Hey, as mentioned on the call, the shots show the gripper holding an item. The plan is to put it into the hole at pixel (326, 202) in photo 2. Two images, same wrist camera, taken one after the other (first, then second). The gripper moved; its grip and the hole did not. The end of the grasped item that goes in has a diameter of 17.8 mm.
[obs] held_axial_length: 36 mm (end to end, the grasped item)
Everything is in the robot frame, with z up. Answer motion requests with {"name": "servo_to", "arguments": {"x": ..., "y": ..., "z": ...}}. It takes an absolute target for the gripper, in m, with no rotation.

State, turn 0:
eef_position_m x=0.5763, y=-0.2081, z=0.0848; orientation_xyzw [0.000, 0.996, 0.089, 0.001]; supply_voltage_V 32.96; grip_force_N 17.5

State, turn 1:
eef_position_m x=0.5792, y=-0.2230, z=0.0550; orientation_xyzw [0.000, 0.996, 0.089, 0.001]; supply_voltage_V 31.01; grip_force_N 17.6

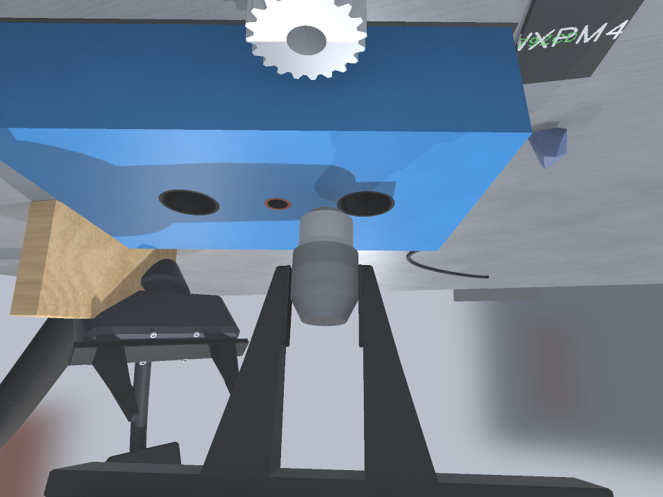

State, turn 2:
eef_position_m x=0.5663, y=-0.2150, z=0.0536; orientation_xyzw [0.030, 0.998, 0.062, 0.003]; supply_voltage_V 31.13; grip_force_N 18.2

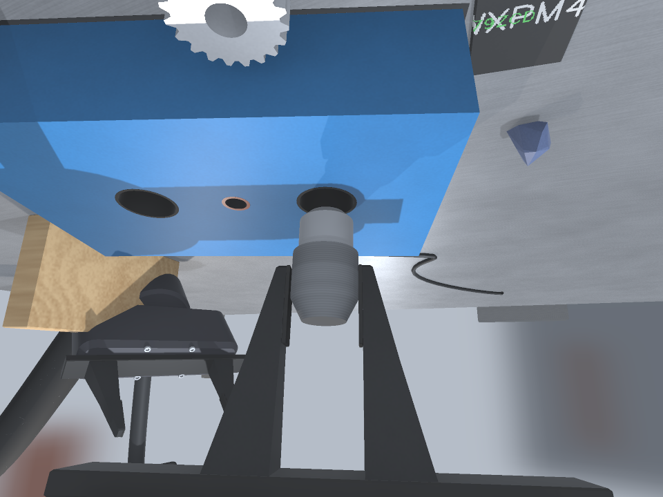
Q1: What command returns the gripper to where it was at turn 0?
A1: {"name": "servo_to", "arguments": {"x": 0.5763, "y": -0.2081, "z": 0.0848}}
